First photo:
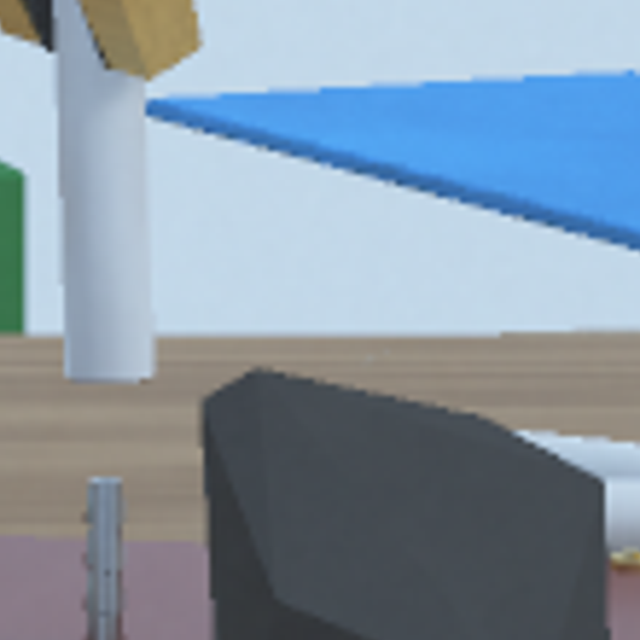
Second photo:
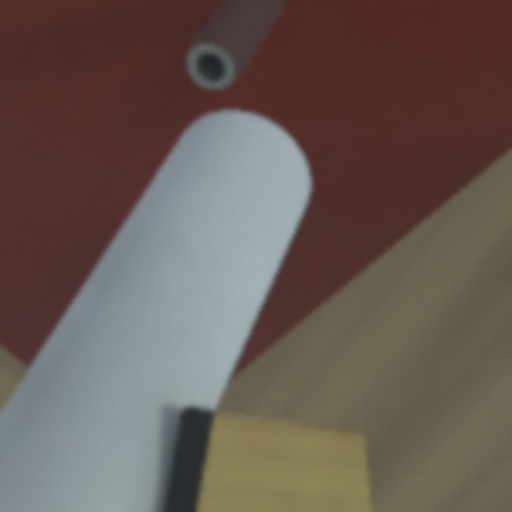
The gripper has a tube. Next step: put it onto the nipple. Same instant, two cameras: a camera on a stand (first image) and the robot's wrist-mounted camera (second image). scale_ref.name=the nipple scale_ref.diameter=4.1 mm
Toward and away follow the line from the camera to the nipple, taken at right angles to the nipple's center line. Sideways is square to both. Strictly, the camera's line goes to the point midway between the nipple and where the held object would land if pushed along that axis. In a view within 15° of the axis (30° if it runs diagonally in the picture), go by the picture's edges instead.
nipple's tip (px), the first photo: (105, 480)
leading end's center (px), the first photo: (110, 377)
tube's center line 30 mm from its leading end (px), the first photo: (100, 70)
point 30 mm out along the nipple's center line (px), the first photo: (107, 176)
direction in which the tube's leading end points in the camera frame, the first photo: [0.03, 1.00, 0.05]
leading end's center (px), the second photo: (244, 173)
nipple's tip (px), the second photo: (210, 67)
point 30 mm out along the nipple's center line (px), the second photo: (90, 246)
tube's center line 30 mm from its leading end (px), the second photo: (111, 416)
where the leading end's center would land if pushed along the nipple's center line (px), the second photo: (275, 114)
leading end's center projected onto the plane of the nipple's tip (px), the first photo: (109, 491)

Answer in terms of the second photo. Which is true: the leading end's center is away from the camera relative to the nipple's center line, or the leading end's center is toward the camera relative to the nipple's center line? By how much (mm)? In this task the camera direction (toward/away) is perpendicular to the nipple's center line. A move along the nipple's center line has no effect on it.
away, 0.3 mm

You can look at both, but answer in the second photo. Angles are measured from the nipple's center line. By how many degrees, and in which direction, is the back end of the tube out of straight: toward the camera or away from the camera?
2°, away from the camera

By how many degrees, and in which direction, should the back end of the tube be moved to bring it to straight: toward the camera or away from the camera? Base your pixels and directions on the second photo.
2°, toward the camera

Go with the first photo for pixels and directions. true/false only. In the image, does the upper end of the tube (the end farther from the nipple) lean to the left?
true

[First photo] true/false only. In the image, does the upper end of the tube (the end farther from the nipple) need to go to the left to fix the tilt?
false
